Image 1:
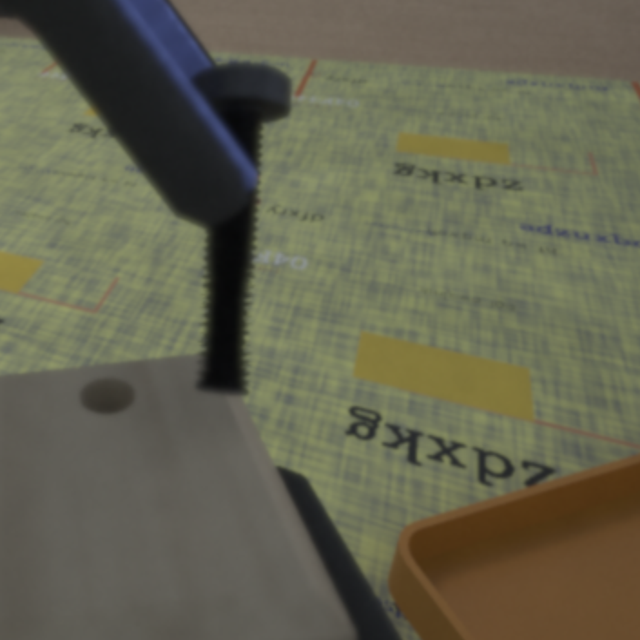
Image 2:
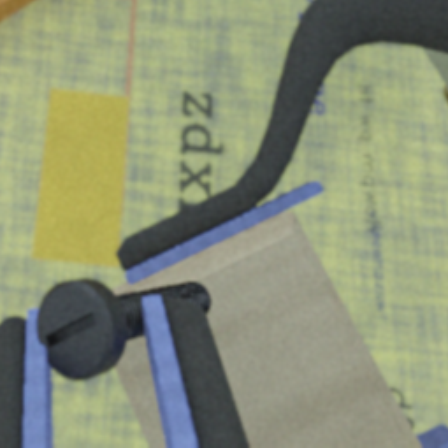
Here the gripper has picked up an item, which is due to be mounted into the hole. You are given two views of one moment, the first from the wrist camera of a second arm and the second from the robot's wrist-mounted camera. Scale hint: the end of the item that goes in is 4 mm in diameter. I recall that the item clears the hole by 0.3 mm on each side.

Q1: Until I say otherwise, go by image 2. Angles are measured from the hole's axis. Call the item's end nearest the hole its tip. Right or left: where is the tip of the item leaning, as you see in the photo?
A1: right
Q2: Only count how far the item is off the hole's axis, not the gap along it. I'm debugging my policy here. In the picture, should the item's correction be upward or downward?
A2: Downward
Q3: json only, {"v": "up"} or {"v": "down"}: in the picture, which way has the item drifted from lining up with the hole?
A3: {"v": "up"}
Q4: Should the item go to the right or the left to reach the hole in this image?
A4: The left
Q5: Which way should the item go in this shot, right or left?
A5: It should go left.
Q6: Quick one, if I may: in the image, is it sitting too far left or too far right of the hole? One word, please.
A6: right
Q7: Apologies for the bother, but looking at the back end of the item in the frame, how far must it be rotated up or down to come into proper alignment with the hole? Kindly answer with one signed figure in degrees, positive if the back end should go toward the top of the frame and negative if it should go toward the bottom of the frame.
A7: +2°
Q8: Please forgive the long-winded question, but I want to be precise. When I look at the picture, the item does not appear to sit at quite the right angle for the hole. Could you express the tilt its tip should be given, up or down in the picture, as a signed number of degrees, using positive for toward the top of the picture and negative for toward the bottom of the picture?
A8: -2°
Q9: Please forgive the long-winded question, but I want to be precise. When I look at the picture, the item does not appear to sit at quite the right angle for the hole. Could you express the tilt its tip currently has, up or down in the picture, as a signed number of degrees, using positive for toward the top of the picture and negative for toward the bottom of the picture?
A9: +2°
